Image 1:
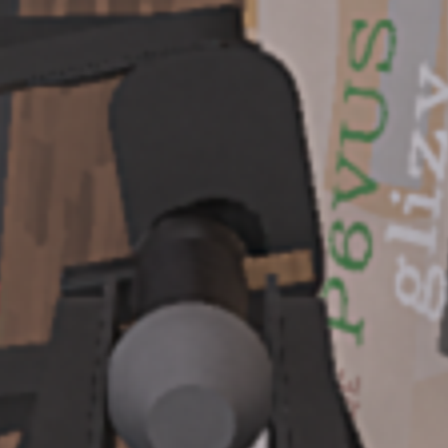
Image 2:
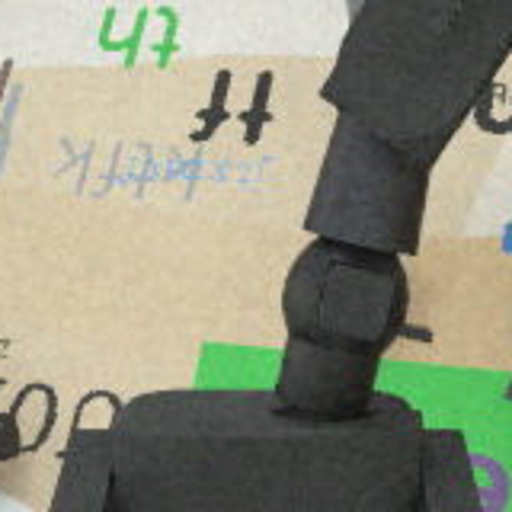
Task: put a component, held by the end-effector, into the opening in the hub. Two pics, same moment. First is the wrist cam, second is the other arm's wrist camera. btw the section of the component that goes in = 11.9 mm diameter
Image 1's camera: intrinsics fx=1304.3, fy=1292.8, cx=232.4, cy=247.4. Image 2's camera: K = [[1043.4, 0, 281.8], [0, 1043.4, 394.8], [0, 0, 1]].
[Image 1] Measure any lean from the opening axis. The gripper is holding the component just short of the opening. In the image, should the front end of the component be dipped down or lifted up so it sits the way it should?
down
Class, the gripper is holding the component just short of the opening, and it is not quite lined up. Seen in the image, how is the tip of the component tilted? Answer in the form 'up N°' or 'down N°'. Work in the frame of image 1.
up 13°
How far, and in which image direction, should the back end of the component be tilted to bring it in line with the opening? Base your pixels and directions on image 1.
2° to the left
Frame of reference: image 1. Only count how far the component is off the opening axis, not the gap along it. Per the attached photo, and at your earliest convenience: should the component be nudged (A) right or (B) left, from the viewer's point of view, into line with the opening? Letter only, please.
A
